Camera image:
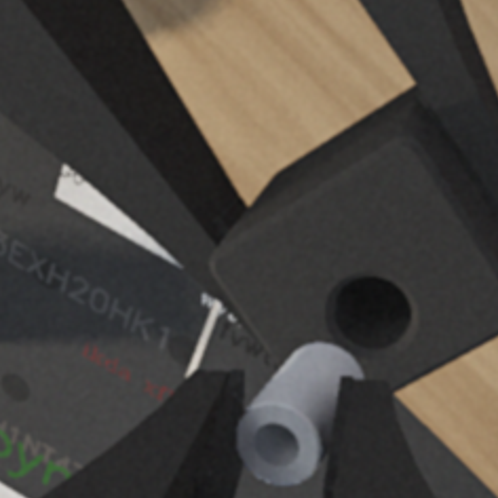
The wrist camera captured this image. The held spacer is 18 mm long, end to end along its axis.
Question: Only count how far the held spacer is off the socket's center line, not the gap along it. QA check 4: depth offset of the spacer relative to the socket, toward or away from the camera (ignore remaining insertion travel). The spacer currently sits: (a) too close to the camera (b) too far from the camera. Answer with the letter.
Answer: b
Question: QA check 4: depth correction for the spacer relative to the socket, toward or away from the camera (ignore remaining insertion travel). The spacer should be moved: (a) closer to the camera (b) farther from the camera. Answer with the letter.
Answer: a
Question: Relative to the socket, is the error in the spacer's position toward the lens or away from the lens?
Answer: Away from the lens
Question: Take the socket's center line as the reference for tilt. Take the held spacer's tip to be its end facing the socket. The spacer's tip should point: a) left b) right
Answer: a
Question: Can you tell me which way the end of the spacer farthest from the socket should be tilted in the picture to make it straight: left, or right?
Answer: Right
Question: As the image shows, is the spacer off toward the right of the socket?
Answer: No
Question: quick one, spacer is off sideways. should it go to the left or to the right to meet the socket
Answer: to the right
